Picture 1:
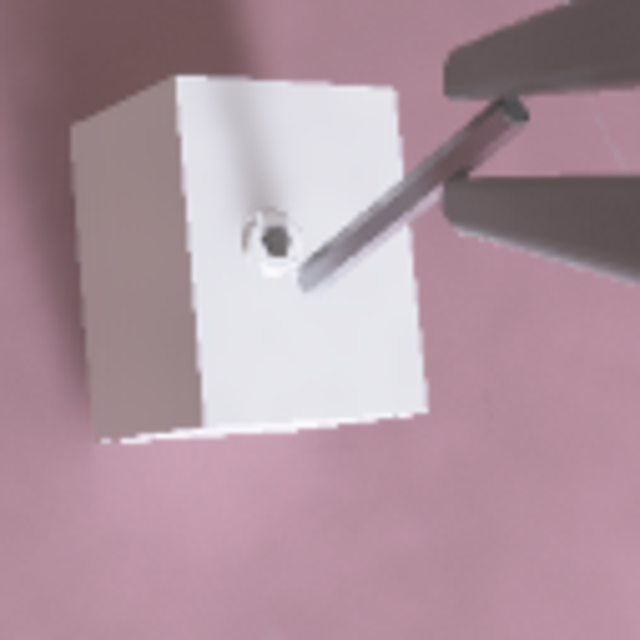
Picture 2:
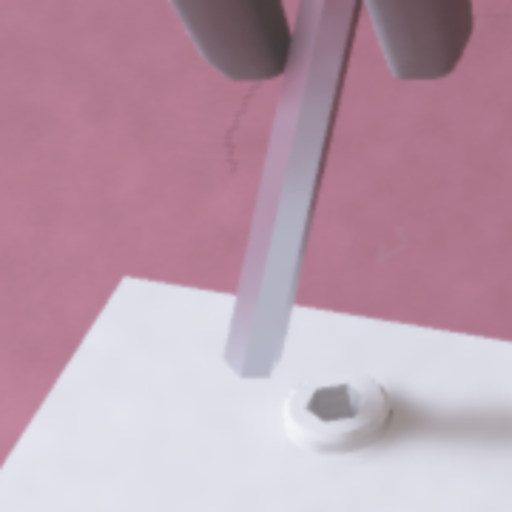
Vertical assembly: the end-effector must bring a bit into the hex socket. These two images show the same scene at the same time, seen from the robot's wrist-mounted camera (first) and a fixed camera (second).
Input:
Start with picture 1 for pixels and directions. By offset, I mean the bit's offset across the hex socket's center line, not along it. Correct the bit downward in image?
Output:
No
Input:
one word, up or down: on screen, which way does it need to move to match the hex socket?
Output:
up
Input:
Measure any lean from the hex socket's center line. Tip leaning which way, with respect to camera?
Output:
Toward the camera.
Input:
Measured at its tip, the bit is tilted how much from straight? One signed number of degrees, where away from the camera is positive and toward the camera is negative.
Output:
-5°
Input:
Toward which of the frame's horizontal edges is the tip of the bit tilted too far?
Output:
Toward the bottom edge
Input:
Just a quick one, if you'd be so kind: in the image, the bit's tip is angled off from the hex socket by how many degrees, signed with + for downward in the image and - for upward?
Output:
+17°
